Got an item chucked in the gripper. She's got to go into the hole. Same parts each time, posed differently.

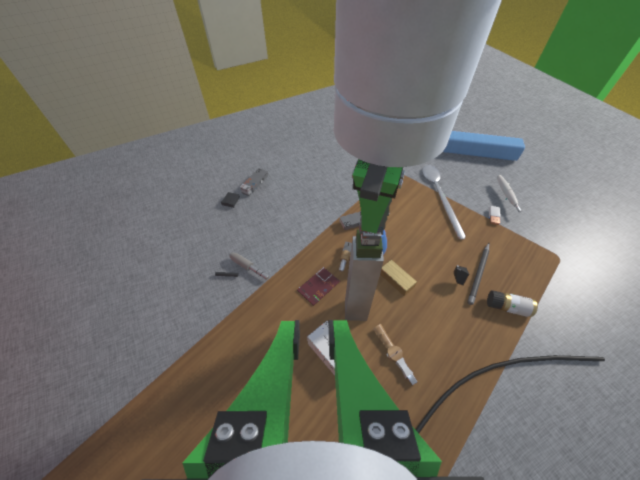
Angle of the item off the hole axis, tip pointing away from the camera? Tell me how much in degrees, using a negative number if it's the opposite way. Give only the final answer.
0
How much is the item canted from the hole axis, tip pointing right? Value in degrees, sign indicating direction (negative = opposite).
0
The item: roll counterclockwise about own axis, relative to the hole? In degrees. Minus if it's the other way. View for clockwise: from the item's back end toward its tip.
0
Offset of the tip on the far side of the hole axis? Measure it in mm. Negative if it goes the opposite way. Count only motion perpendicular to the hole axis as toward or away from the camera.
0.0
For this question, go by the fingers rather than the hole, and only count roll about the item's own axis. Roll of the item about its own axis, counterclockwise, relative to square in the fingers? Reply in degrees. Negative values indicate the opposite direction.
16
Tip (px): (369, 237)
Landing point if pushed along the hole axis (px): (369, 238)
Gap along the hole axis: 1.3 mm

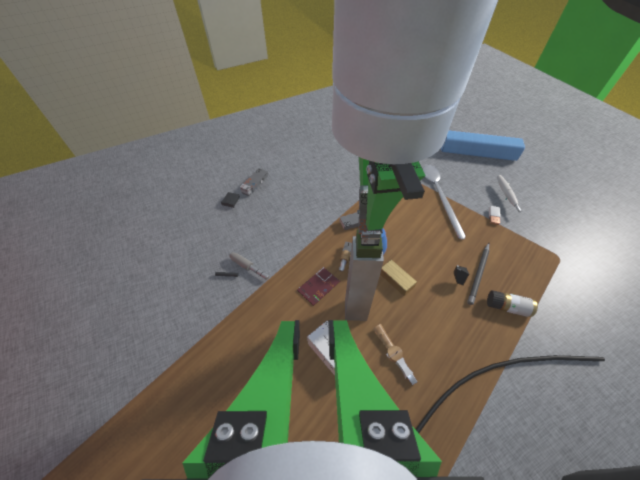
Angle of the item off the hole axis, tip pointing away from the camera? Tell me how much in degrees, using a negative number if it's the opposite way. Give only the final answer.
-2
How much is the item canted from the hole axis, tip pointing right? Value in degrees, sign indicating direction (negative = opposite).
5
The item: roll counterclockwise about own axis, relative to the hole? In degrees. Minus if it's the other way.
0
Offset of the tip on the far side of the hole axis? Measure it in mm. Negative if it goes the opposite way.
0.0
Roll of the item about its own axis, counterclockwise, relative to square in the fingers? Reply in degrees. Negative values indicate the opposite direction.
-10
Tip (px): (369, 237)
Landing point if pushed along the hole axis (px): (369, 238)
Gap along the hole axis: 1.9 mm

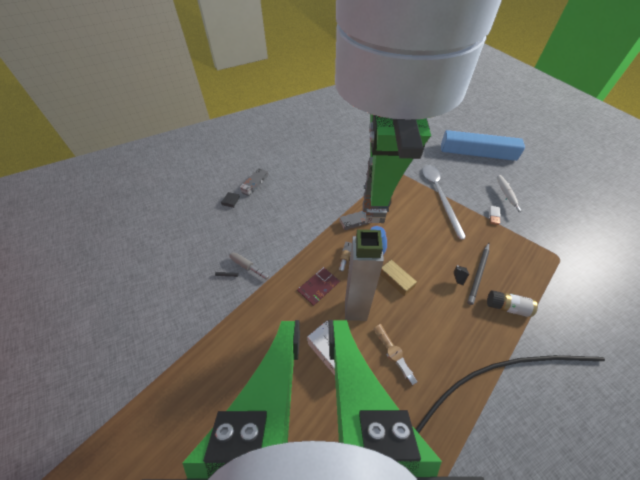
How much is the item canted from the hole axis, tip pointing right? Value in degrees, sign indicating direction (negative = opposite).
0
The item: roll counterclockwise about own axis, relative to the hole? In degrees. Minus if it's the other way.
0
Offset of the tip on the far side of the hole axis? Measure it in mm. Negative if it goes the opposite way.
0.0
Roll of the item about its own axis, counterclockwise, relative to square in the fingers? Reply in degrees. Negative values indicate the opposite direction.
0
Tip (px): (374, 216)
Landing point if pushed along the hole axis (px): (369, 238)
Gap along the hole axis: 29.1 mm

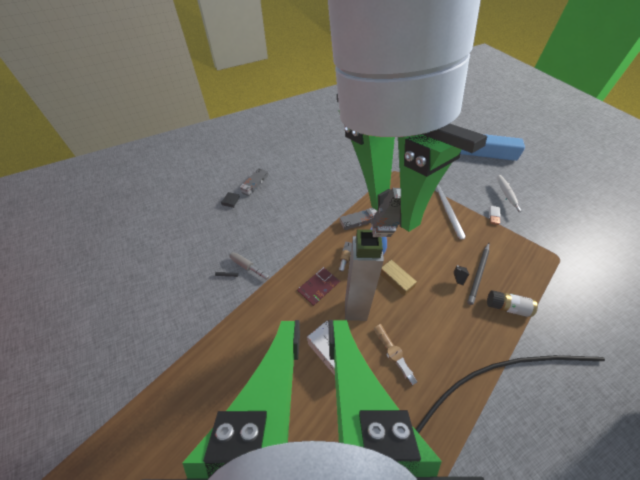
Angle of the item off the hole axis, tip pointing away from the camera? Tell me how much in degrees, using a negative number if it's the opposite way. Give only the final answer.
9
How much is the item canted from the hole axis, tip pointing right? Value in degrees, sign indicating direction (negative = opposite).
-12
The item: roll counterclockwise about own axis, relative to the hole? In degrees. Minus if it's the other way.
8
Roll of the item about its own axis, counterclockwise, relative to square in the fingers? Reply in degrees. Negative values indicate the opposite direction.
-29
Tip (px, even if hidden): (380, 229)
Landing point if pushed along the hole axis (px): (377, 239)
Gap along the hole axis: 14.0 mm

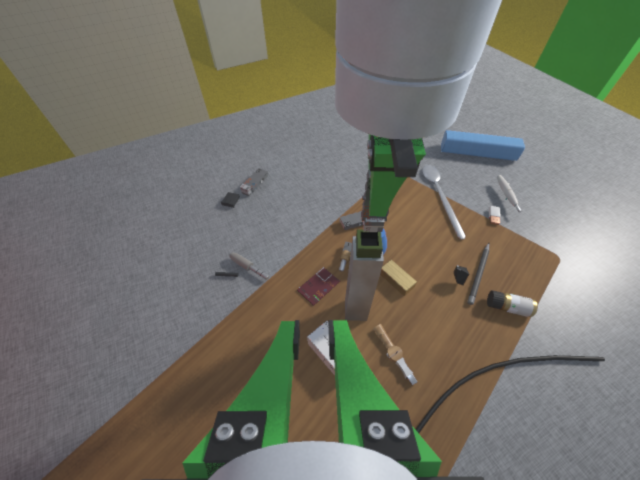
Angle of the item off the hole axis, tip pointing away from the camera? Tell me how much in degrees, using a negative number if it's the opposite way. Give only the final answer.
0
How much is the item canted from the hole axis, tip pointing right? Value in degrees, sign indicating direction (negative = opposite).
0
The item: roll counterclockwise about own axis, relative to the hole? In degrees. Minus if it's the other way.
0
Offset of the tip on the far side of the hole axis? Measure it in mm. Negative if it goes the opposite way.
0.0
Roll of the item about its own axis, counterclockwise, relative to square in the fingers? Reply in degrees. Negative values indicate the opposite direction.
0
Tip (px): (372, 225)
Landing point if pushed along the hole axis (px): (369, 238)
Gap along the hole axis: 18.3 mm

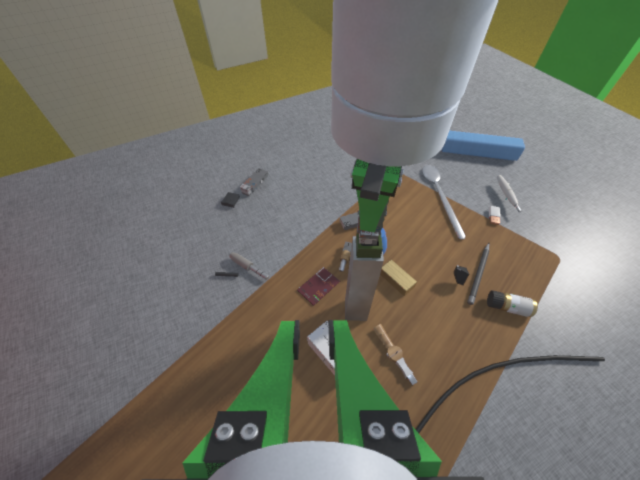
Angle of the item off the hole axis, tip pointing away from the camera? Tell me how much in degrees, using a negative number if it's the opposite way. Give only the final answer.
1
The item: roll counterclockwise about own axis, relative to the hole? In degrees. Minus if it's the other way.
-3
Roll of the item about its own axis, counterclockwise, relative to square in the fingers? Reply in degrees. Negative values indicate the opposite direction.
11
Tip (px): (367, 237)
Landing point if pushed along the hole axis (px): (367, 238)
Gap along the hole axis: 2.0 mm

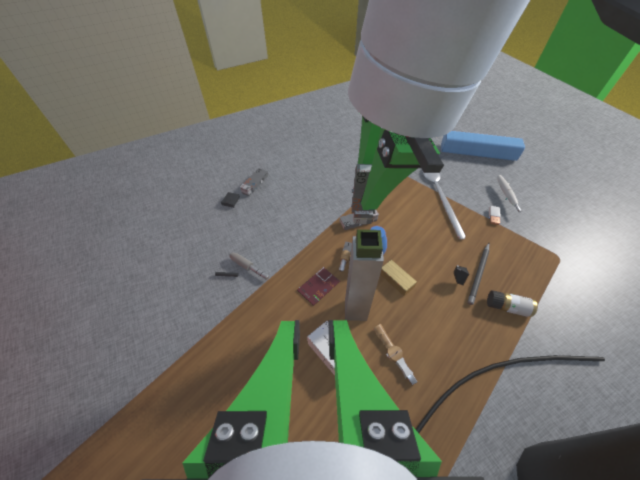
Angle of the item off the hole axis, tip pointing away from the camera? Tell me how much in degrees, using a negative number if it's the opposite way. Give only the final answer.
0
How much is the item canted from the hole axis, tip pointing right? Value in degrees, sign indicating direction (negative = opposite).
0
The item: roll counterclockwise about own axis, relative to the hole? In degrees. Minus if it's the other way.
-1
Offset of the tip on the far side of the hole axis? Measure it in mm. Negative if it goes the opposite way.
12.1
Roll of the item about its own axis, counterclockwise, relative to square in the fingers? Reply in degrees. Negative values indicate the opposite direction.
-13
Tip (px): (362, 217)
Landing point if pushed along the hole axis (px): (360, 226)
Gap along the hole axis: 11.9 mm
